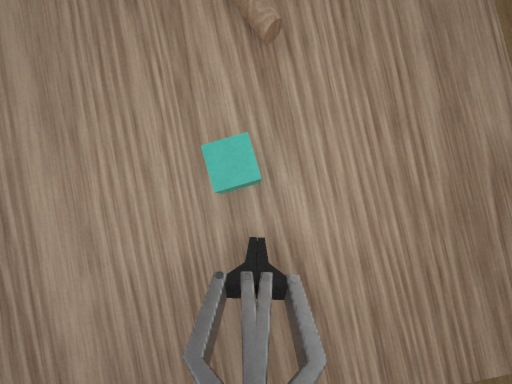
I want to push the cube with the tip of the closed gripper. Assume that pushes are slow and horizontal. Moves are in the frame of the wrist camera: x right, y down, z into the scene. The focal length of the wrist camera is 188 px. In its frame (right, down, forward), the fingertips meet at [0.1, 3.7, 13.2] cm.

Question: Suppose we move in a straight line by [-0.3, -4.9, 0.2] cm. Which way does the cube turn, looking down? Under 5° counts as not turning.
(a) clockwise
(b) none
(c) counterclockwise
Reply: c

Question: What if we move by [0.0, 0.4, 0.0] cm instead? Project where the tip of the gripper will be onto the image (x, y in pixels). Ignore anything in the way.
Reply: [256, 250]

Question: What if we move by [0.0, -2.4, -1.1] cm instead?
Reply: [256, 212]

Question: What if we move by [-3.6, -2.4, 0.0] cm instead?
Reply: [206, 209]
